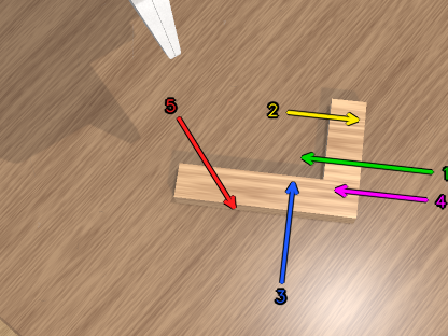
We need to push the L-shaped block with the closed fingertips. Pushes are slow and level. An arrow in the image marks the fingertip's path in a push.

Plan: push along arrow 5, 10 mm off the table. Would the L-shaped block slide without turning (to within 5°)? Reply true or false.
false
